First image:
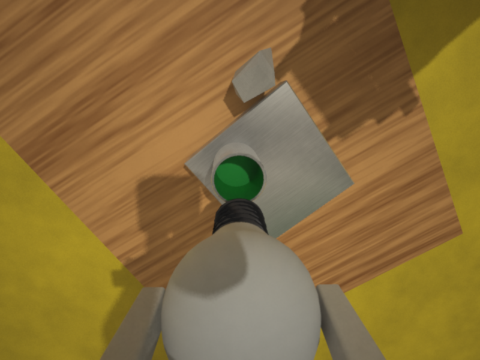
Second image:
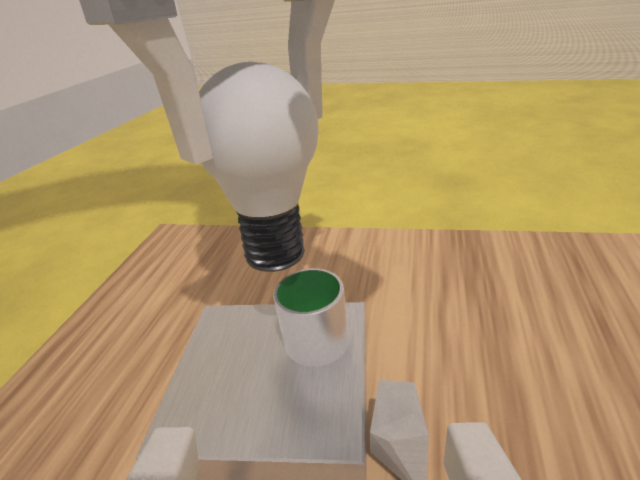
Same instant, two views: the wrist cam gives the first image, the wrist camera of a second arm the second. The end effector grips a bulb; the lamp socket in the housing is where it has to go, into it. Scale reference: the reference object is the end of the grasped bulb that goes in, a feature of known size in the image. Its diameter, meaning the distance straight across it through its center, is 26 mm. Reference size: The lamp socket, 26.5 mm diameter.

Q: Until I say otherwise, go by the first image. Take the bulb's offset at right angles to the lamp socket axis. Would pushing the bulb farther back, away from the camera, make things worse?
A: Yes
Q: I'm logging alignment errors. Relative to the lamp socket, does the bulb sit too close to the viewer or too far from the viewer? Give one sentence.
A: It sits too far from the viewer.
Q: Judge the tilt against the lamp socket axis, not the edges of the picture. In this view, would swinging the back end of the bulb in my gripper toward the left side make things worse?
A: Yes
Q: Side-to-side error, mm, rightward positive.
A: -2.9 mm
